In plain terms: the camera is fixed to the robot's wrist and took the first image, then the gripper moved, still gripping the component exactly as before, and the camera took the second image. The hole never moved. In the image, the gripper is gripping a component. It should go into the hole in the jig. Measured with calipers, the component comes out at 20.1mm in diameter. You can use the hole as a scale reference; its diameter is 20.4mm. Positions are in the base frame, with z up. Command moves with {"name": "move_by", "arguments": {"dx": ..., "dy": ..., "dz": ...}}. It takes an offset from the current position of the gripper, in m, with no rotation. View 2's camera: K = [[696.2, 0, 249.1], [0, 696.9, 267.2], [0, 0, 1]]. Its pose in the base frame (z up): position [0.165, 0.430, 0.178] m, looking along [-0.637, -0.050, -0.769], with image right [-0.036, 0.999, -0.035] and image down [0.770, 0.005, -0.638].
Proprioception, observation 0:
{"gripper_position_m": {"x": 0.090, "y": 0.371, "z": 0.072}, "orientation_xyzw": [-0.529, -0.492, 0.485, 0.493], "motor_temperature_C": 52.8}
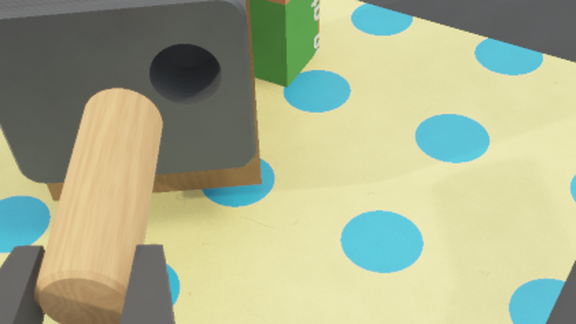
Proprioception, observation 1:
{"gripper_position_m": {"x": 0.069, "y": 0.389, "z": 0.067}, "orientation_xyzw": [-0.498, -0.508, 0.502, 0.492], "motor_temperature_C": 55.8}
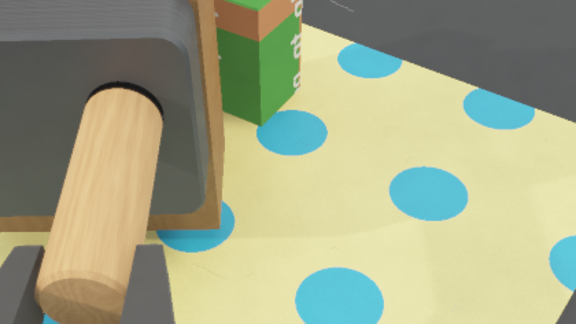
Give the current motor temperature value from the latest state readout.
55.8 C

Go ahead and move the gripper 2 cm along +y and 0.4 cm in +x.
{"name": "move_by", "arguments": {"dx": 0.004, "dy": 0.020, "dz": 0.000}}
